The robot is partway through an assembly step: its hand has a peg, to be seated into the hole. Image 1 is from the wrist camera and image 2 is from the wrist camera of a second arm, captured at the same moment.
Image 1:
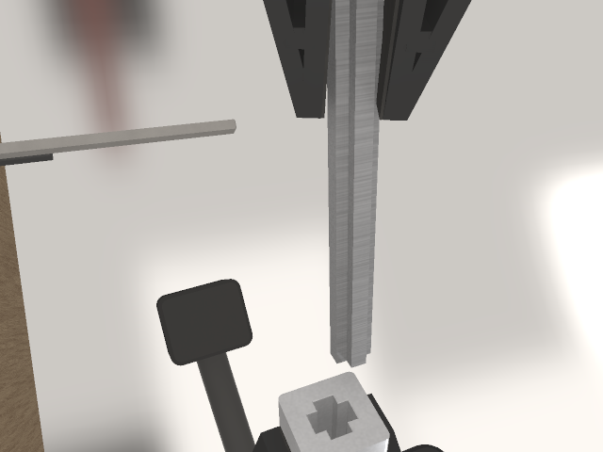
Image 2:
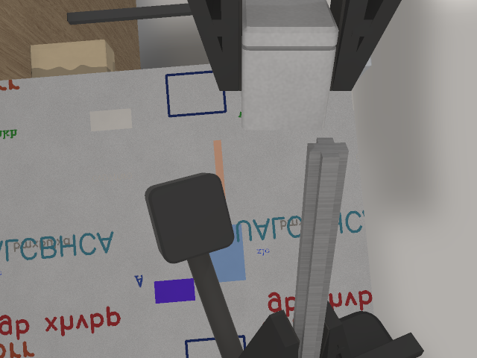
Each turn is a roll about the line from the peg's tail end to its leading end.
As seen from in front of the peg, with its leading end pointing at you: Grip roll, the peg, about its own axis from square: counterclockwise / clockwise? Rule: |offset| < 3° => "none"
Clockwise
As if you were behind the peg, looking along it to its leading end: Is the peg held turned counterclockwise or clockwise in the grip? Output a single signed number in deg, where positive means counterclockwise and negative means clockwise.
21
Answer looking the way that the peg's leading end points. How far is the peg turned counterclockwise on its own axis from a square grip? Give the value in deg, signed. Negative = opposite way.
21
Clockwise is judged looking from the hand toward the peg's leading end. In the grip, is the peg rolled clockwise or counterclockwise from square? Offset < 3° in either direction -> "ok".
Counterclockwise
